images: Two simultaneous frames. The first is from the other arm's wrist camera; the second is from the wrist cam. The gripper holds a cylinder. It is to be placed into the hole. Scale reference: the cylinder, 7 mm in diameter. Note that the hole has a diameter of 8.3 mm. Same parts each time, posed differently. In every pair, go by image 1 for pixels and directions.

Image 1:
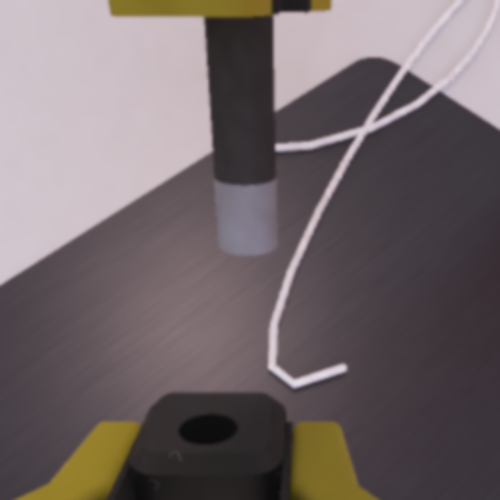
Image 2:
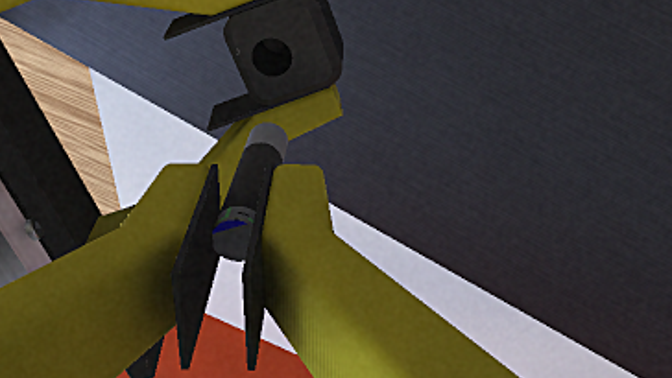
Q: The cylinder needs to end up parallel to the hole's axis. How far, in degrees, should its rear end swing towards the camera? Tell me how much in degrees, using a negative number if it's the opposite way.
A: -2

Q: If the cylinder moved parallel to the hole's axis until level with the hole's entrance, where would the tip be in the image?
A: [257, 431]

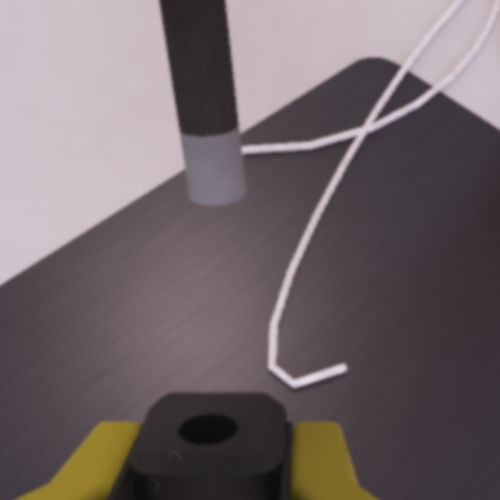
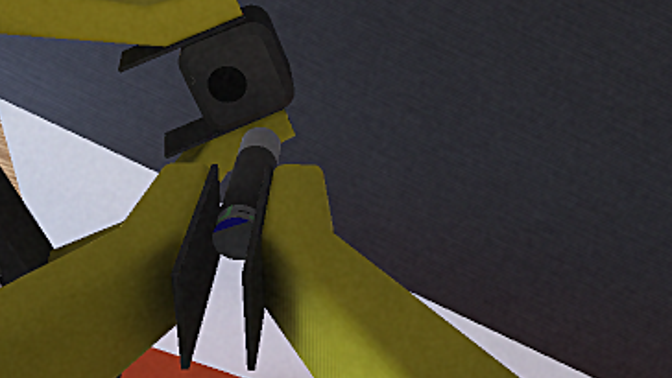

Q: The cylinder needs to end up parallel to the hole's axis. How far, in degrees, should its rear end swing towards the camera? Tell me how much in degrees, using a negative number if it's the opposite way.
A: -6

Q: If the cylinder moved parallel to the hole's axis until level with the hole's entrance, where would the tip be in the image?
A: [233, 408]

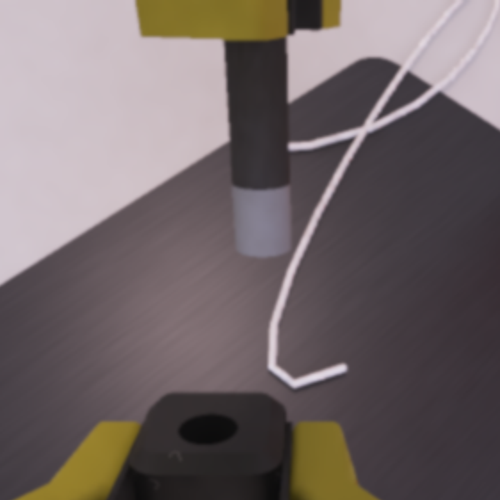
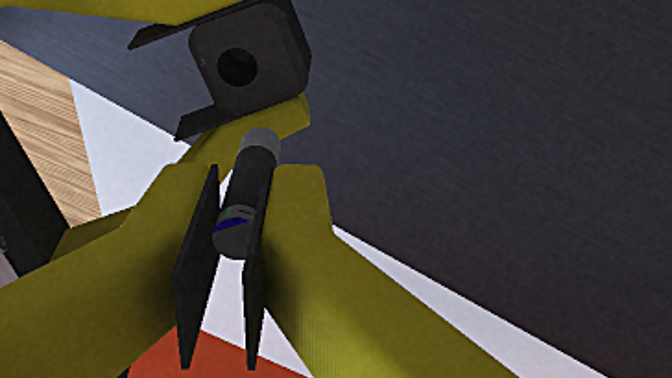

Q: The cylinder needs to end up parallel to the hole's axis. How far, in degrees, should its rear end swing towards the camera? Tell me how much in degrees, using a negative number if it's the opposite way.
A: 0

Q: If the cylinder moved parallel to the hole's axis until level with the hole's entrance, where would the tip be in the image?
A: [270, 412]

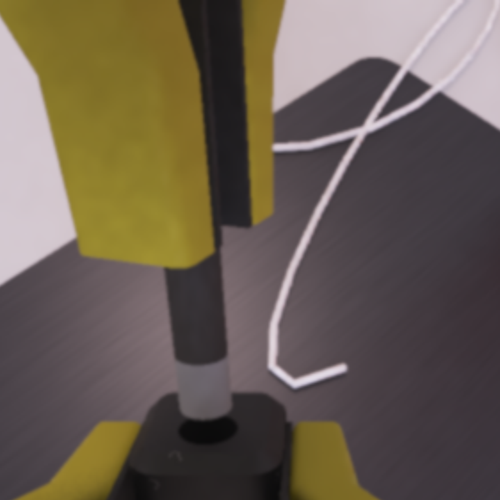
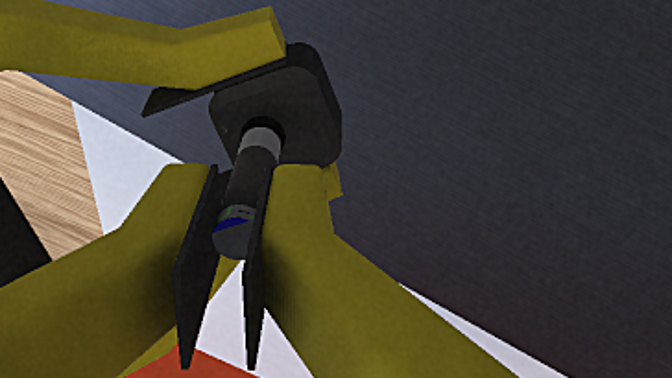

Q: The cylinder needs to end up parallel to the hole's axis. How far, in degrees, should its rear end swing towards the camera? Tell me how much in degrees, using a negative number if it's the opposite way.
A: 0

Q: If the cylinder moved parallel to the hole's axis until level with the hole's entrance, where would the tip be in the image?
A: [208, 428]
